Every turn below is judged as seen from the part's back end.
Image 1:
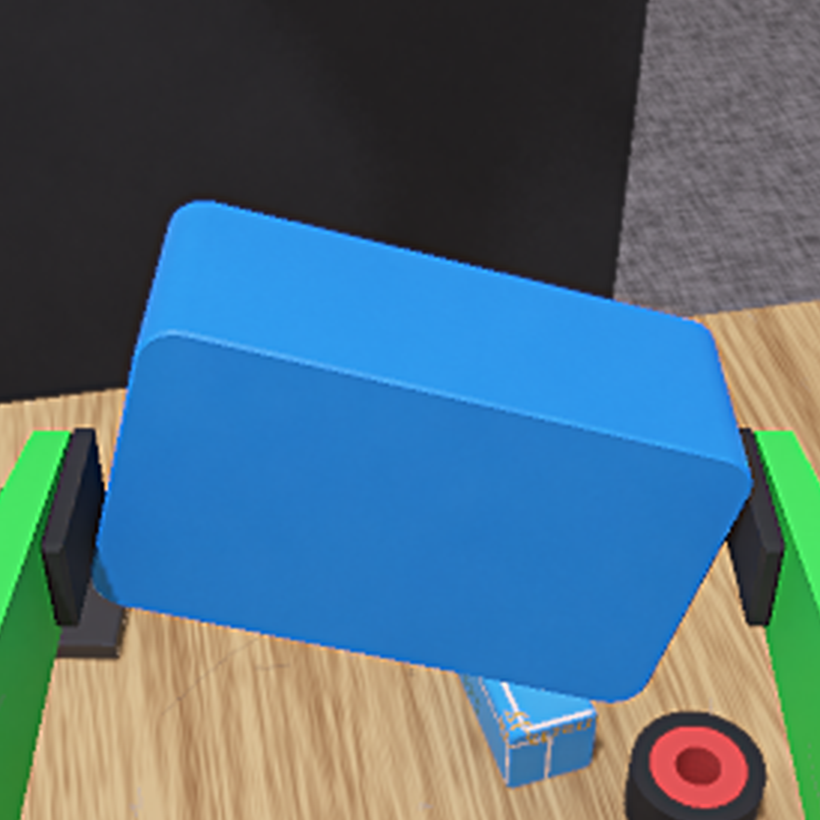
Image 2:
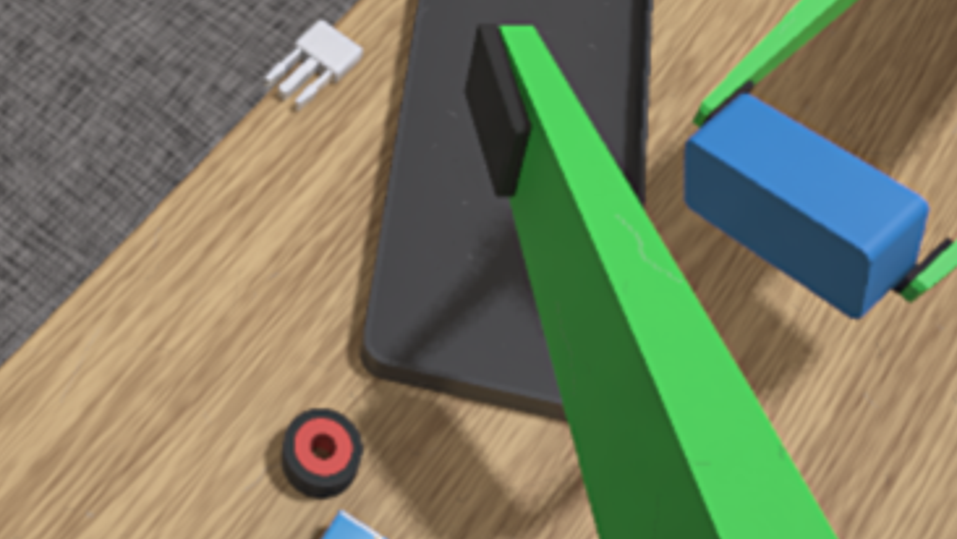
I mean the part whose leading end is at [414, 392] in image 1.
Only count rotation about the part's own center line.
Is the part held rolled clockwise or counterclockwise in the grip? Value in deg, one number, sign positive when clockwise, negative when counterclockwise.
16
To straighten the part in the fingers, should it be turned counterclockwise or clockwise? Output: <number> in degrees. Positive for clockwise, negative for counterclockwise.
-16
